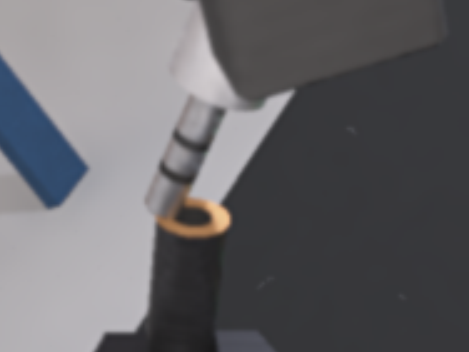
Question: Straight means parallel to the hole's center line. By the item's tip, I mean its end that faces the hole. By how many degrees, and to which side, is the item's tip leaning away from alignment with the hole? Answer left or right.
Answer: 16 degrees, left

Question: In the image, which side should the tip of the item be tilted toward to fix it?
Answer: Right

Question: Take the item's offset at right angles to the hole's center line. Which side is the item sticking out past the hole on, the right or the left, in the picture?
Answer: left

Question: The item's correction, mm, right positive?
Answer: 2.9 mm

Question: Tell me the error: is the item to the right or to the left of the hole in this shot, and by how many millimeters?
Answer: To the left, 2.9 millimeters
